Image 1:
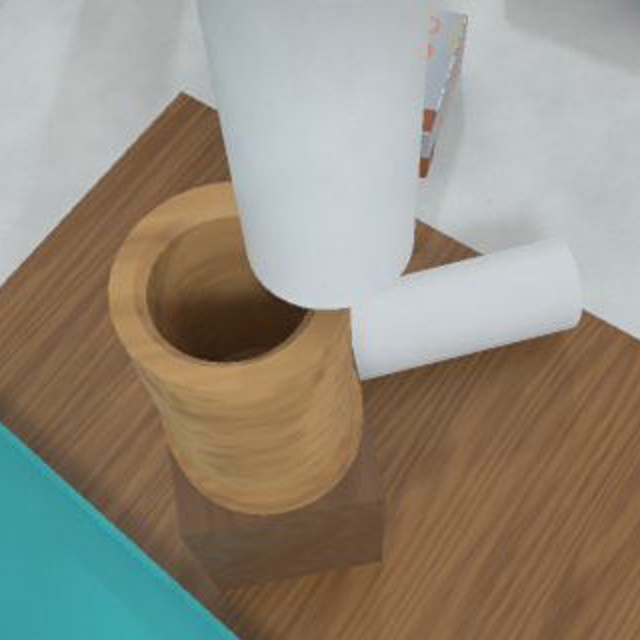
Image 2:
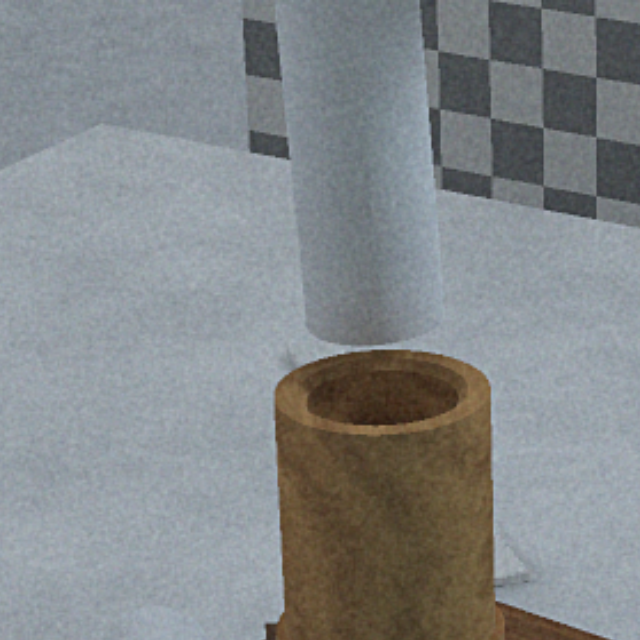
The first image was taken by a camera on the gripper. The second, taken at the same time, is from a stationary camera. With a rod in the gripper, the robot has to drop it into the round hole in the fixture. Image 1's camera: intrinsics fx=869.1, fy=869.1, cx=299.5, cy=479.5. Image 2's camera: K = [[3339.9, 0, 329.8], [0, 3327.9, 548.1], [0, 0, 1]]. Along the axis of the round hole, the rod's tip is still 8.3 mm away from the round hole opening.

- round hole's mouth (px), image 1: (227,281)
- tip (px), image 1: (329,238)
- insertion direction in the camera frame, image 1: [0.07, 0.34, 0.94]
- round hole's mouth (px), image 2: (382,391)
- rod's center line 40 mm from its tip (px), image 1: (317,46)
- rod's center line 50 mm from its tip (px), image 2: (355,94)
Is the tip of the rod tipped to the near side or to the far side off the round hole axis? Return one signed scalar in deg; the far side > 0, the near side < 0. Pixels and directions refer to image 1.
-3
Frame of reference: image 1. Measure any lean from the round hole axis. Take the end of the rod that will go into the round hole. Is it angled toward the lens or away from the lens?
Toward the lens
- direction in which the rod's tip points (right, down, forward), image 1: [0.07, 0.39, 0.92]
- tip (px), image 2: (375,319)
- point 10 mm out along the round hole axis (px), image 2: (380,346)
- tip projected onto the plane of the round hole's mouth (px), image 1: (331,265)
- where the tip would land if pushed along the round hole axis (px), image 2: (377,355)
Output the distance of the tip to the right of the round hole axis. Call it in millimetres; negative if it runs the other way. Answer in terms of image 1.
19
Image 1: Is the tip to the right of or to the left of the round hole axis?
right
